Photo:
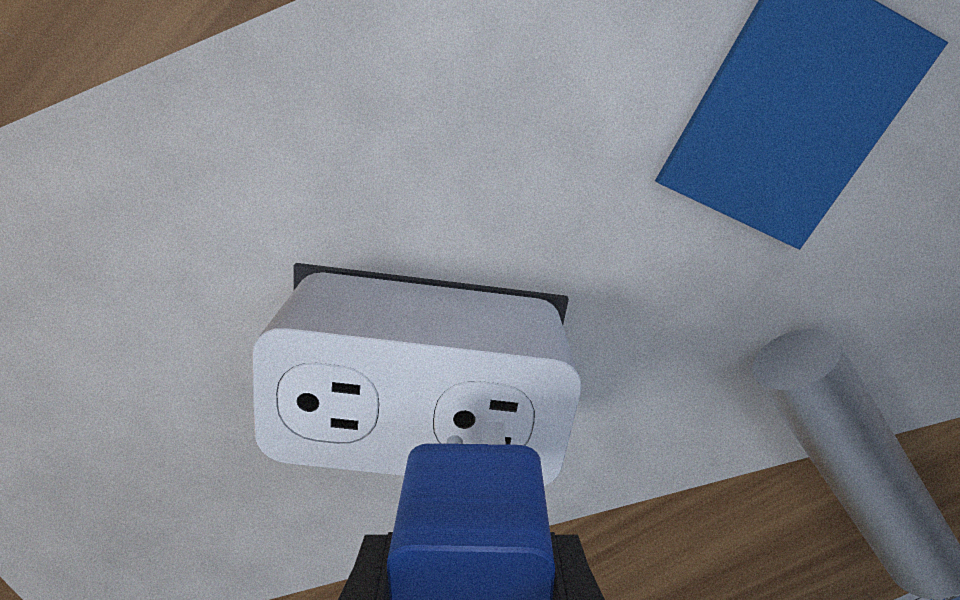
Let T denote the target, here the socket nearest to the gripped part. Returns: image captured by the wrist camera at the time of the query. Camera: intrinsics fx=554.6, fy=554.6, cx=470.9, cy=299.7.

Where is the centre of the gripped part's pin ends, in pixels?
(475, 441)
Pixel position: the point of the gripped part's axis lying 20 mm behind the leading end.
(473, 490)
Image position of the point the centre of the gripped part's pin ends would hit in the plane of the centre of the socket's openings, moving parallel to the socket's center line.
(475, 426)
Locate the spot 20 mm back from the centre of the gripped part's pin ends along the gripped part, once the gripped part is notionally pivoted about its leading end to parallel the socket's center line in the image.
(475, 490)
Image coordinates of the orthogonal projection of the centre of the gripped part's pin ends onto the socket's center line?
(484, 436)
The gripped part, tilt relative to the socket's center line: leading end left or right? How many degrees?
1° right
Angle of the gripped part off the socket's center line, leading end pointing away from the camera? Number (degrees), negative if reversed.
0
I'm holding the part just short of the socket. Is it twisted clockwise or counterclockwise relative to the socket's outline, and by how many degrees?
Counterclockwise, 7 degrees.
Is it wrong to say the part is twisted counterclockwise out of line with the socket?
No
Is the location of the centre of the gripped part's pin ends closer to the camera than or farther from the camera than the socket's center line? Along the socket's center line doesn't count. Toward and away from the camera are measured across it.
Farther
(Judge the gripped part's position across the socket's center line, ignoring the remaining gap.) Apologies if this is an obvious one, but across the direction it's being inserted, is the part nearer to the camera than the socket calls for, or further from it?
further
